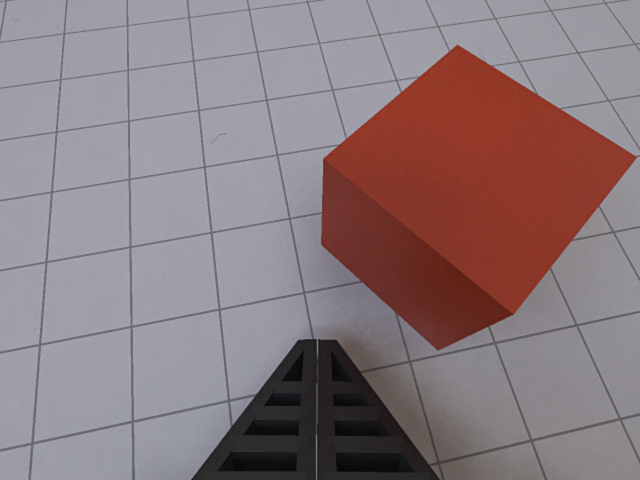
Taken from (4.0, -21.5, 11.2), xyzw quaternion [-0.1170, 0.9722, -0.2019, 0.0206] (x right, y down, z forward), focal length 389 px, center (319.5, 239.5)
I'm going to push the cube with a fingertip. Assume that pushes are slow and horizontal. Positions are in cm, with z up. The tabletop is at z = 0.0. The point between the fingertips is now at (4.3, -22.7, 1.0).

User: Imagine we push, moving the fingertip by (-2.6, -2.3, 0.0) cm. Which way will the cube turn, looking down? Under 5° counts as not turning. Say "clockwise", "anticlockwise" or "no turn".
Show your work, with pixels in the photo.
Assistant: The push goes from (317, 352) to (431, 290).
In the photo, it goes mostly right.
The center of mass is at (446, 210). Projected to the push's height, it's at (433, 230).
The push's line passes below the center of mass.
Pushing right, below the center of mass, turns it counterclockwise.
Answer: anticlockwise
